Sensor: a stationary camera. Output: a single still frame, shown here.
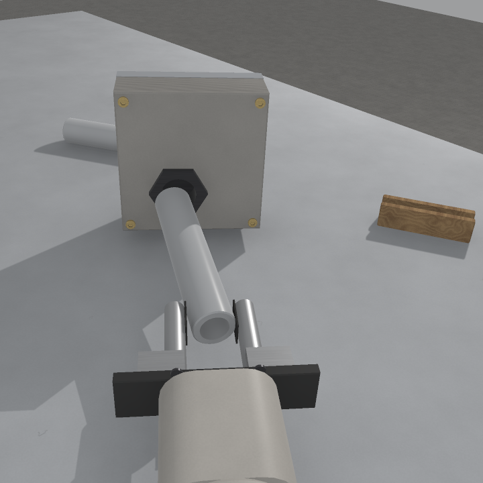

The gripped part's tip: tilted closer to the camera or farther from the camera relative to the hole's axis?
closer

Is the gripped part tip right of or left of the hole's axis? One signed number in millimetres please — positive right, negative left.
-3.8

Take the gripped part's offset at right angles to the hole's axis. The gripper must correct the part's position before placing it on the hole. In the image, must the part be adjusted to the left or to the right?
To the right

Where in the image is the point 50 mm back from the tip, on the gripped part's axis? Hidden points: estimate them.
[189, 251]

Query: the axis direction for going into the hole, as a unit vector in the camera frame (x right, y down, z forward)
[-0.11, -0.53, 0.84]

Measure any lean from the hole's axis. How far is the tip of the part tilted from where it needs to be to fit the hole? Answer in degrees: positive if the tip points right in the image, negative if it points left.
-10°

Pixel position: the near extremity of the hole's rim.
[178, 179]

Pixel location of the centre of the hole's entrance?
[178, 195]

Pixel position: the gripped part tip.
[172, 202]

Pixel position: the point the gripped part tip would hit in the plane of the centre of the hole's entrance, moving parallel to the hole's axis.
[172, 194]

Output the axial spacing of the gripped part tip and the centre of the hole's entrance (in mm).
10.3 mm

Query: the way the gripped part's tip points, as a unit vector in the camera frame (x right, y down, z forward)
[-0.27, -0.59, 0.76]

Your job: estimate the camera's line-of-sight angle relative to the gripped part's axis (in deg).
35°

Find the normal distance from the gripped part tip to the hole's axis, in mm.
3.9 mm
